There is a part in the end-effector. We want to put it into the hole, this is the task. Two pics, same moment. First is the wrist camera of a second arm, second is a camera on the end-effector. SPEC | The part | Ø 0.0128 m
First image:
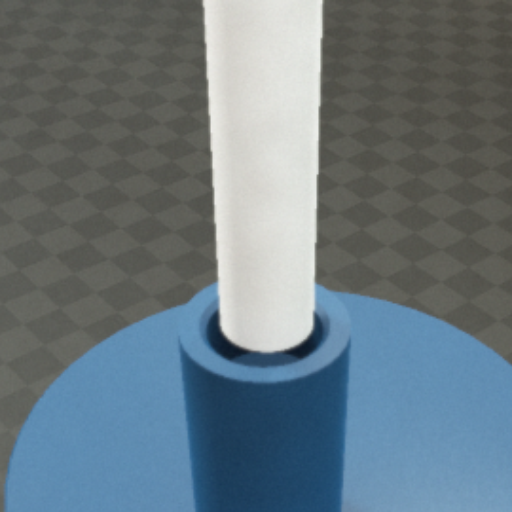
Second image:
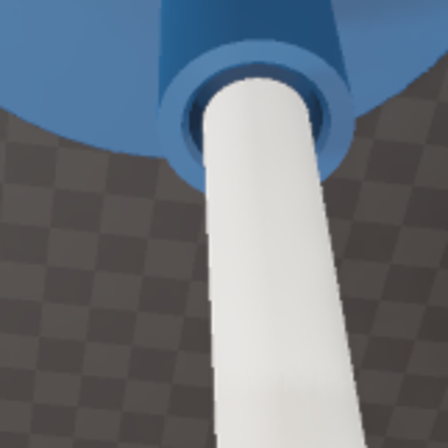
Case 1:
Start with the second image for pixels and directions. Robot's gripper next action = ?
It's lined up and straight, so slide it straight in.
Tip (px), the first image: (267,321)
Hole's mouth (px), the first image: (264,324)
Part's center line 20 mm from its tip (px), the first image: (265,196)
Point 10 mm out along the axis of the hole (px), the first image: (263,264)
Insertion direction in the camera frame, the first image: [-0.02, 0.70, 0.71]
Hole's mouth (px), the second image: (256,125)
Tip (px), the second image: (256,123)
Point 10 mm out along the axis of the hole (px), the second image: (260,174)
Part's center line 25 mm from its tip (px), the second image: (270,256)
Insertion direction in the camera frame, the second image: [0.01, -0.53, 0.85]
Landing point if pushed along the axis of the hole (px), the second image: (256,122)
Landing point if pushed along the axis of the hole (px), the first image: (267,322)

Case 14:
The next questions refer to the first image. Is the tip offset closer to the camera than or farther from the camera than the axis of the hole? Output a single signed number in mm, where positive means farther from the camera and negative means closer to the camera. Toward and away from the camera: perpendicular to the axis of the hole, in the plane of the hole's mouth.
+0.4
